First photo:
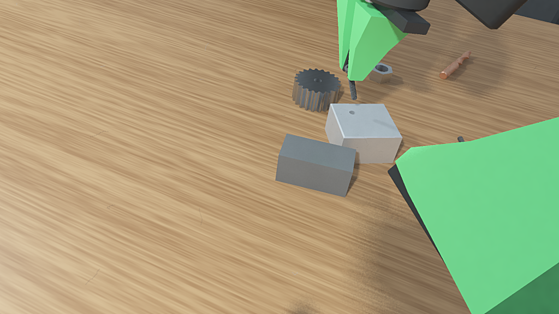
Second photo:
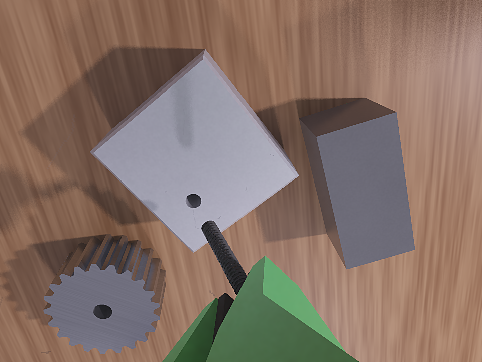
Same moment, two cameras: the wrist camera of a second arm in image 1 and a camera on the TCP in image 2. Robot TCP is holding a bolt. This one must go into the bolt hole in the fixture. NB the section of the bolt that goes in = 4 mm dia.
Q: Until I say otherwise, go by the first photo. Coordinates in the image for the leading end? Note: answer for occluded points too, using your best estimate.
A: (354, 98)
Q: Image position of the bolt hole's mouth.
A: (352, 112)
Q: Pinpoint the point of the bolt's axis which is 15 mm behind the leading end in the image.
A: (351, 82)
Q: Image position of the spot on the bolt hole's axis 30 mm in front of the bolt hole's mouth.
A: (362, 76)
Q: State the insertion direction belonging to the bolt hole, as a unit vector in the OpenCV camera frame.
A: [-0.10, 0.74, 0.67]
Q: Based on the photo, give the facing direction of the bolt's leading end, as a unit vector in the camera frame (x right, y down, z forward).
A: [0.25, 0.57, 0.78]
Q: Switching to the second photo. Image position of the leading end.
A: (208, 226)
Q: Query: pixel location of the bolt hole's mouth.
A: (193, 200)
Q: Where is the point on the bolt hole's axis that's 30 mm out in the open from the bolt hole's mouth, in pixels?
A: (186, 262)
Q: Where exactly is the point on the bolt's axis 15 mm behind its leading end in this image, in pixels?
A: (232, 267)
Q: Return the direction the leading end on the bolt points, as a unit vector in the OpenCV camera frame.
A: [-0.41, -0.52, 0.75]
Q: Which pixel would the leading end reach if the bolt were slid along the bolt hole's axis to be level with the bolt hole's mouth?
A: (208, 201)
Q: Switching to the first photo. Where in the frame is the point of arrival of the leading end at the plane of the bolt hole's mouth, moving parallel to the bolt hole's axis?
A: (349, 115)
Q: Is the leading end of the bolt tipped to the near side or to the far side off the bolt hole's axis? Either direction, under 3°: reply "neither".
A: far side
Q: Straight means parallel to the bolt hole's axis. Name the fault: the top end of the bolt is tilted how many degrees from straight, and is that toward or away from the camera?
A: 18 degrees toward the camera
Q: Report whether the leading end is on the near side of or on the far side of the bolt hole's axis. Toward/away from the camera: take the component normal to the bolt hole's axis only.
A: near side
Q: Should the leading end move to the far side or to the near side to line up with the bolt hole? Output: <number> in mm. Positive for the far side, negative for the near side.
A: +4
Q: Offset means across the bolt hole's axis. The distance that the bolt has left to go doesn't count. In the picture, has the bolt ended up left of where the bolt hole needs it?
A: Yes
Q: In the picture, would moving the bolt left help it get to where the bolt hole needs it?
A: No
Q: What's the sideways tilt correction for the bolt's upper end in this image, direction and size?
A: Right, 16°
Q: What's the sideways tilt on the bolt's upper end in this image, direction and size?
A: Left, 16°
